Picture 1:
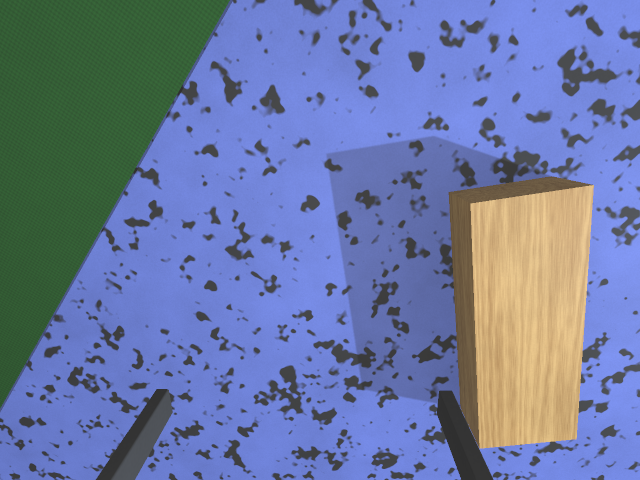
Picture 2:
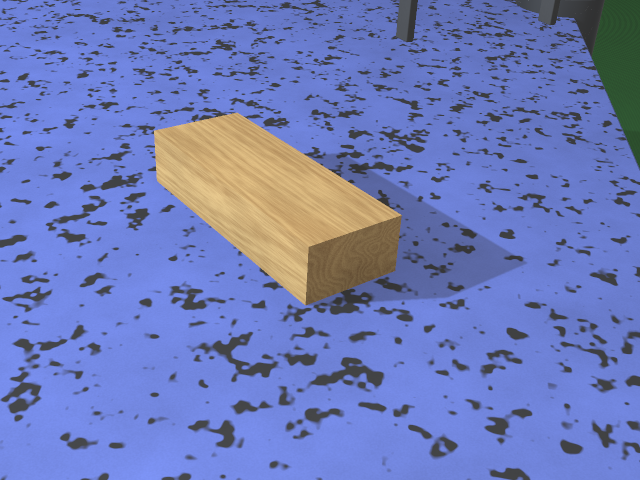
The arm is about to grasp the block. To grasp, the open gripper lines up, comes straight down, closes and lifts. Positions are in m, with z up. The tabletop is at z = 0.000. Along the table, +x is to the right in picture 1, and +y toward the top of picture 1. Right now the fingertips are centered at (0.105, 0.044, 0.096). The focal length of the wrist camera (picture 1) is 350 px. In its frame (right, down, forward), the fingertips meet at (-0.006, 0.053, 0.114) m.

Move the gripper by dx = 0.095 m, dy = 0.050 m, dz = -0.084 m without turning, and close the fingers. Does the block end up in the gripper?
Yes.

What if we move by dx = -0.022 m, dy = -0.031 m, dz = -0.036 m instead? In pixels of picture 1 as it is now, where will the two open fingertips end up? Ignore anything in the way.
(167, 397) and (358, 398)

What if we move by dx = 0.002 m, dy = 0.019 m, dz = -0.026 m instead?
(198, 310) and (426, 309)
